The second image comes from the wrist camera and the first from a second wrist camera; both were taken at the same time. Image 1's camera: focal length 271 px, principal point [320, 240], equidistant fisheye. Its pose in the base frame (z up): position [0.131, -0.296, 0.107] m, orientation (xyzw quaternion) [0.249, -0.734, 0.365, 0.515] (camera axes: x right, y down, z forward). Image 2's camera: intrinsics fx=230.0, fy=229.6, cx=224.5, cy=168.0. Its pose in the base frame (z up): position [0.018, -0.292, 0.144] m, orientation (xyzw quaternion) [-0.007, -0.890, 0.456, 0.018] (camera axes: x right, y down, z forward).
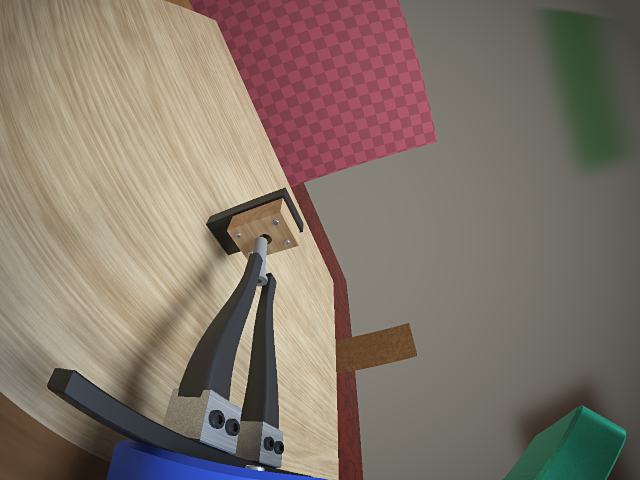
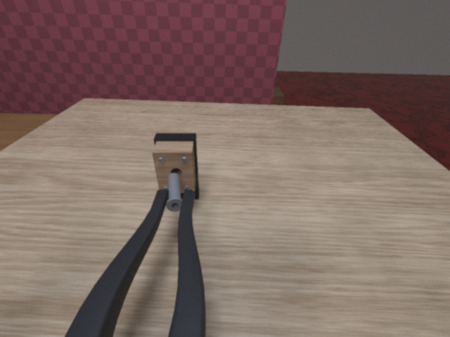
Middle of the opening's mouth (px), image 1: [265, 239]
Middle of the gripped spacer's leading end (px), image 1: [260, 241]
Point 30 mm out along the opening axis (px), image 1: [258, 274]
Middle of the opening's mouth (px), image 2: [176, 172]
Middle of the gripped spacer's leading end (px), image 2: [173, 177]
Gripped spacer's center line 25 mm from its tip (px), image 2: [175, 200]
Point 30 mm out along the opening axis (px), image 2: [170, 201]
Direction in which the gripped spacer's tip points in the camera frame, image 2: [-0.21, -0.57, 0.79]
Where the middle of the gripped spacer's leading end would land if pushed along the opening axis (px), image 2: [174, 174]
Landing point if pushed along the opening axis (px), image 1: [261, 238]
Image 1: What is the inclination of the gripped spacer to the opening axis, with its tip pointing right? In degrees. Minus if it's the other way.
-6
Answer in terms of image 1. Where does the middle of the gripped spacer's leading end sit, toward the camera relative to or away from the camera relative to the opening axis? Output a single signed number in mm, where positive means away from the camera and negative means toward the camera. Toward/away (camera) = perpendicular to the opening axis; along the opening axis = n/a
-0.3
